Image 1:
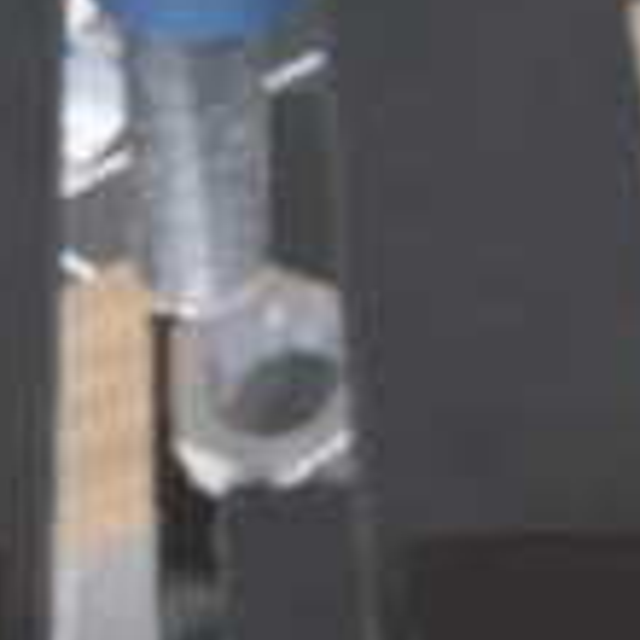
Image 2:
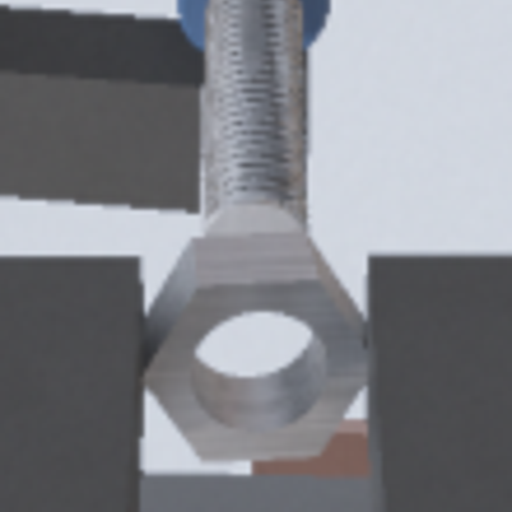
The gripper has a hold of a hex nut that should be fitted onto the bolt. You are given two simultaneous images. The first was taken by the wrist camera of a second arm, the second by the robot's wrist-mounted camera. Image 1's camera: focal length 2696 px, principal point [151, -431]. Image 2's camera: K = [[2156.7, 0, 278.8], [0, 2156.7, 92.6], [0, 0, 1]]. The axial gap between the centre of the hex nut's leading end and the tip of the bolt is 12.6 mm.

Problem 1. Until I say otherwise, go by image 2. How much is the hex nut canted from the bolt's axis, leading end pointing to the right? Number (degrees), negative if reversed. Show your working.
Leading end at [250, 319]
10 mm back along its center line: [264, 400]
If it were straight, that would be at [250, 430]
The difference has a component of 14.2 px to the right
At about 16.34 px/mm, that's 14.2 / 16.34 = 0.9 mm
Its tail end leans asin(0.9 / 10) = 5° that way, so its leading end points to the left
Answer: -5
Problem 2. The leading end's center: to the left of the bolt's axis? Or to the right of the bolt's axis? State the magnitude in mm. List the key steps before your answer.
Leading end at [250, 319], bolt at [254, 242]
Gap along the axis ≈ 12.6 mm
Pushed straight on, it lands at [250, 196]
Its miss has a component of 4.2 px to the left
Scale that way ≈ 14.19 px/mm
Offset = 4.2 / 14.19 = 0.3 mm
Answer: Left, 0.3 mm
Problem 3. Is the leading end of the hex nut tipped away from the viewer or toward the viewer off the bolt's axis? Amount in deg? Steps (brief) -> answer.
If it were straight, the hex nut would be seen about 43° from end-on
It's seen about 30° from end-on
Its tail end leans 43 - 30 = 13° toward the viewer, so its leading end points away from the viewer
Answer: Away, 13 degrees
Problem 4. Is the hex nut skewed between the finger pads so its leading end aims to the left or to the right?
Left
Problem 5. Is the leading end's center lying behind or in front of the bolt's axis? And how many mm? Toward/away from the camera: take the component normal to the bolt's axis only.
In front, 4.3 mm
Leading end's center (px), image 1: [271, 370]
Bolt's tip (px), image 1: [198, 258]
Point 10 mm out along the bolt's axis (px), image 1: [201, 346]
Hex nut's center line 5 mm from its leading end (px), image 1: [289, 403]
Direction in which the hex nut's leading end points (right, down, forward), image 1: [-0.25, -0.63, -0.74]
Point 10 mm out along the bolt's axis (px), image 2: [254, 340]
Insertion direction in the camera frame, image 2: [-0.01, -0.60, 0.80]
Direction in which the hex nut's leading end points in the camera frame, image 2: [-0.10, -0.40, 0.91]
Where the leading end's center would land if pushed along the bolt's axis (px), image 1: [272, 260]
